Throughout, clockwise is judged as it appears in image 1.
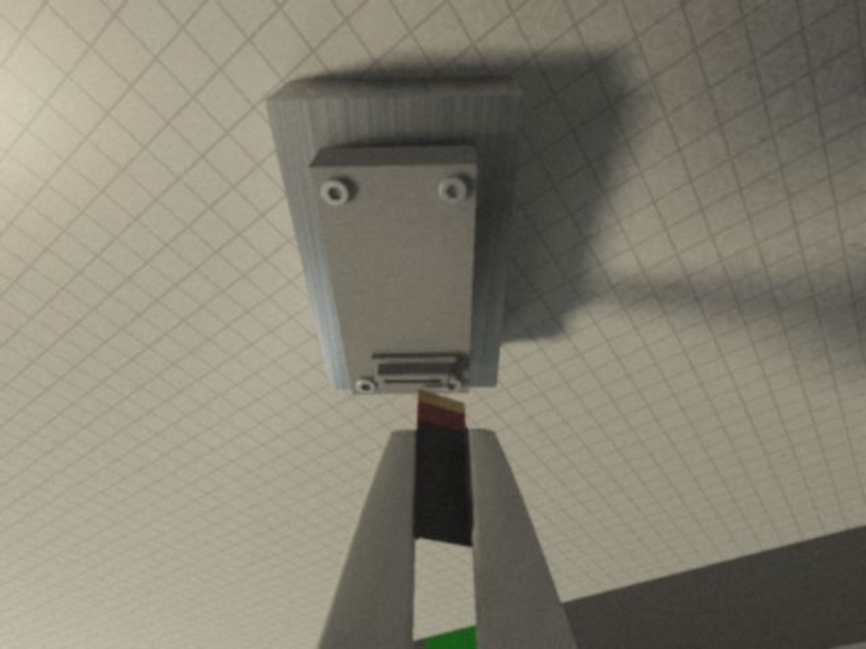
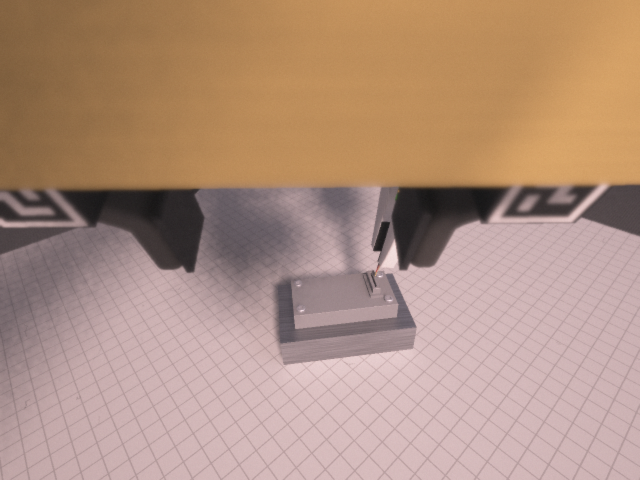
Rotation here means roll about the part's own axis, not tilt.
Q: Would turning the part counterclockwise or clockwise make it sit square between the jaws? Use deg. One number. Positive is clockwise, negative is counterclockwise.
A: -30
